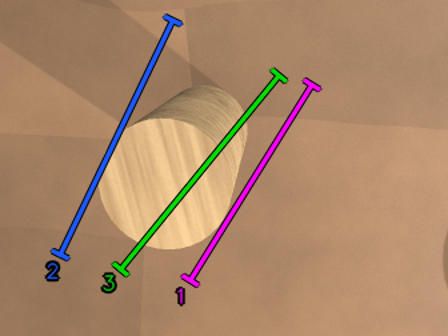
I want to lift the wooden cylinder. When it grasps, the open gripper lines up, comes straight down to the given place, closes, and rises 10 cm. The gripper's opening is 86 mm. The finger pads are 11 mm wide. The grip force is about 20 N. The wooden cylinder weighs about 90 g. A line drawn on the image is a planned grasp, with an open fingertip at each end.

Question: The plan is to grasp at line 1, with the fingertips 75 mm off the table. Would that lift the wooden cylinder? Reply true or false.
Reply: false
